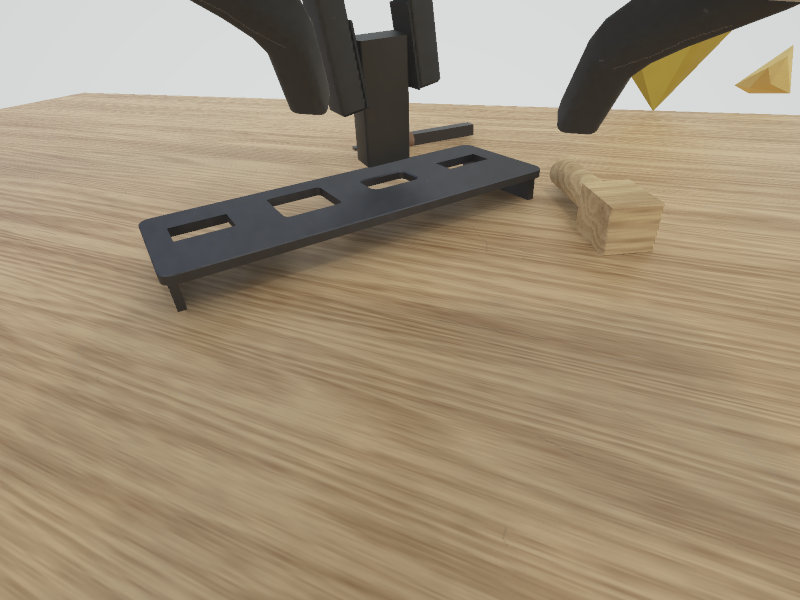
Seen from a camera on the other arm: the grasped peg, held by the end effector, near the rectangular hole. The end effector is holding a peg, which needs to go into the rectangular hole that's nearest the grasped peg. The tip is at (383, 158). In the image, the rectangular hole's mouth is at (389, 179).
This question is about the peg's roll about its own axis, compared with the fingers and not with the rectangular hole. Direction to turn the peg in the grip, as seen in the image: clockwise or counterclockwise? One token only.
counterclockwise
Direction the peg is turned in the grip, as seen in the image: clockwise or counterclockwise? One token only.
clockwise
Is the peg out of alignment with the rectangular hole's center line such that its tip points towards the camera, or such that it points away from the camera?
Away
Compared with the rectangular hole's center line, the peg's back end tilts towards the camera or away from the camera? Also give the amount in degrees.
6 degrees towards
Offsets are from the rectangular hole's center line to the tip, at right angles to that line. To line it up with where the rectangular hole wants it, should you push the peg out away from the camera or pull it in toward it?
Push out
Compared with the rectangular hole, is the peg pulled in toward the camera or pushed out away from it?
Pulled in
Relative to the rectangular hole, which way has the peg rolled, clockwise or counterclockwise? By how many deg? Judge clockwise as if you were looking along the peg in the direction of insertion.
3 degrees clockwise
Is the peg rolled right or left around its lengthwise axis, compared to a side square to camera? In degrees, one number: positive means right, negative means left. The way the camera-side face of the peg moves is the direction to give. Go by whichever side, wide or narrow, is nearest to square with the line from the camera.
26
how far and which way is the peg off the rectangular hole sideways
2 mm left
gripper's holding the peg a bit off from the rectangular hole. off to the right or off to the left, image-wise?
to the left
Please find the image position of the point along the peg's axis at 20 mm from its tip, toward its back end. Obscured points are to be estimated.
(381, 110)
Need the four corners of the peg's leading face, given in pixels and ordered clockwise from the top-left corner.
(356, 158), (397, 148), (410, 157), (368, 167)
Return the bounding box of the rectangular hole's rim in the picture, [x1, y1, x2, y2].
[358, 170, 419, 189]
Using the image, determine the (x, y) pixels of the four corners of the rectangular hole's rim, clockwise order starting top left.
(358, 181), (402, 170), (419, 178), (374, 189)
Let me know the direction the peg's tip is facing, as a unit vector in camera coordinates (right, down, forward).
[0.03, 0.78, 0.63]
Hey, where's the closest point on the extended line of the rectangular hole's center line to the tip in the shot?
(387, 156)
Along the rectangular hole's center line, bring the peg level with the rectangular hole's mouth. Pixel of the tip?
(385, 181)
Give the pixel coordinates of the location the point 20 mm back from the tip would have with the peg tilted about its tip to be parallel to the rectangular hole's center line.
(380, 108)
